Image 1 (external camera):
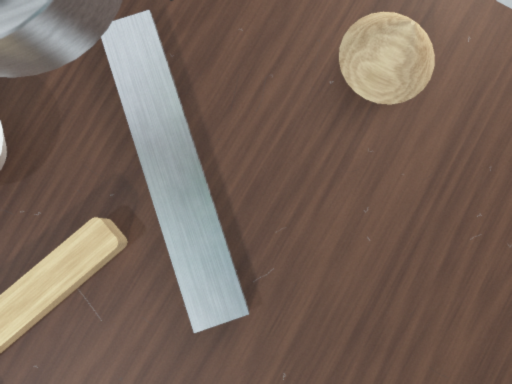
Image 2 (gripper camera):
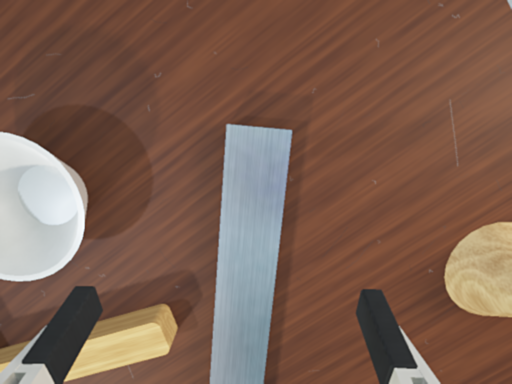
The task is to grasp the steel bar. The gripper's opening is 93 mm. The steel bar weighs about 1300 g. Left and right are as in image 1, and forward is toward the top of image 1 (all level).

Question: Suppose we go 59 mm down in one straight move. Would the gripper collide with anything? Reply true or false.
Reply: false
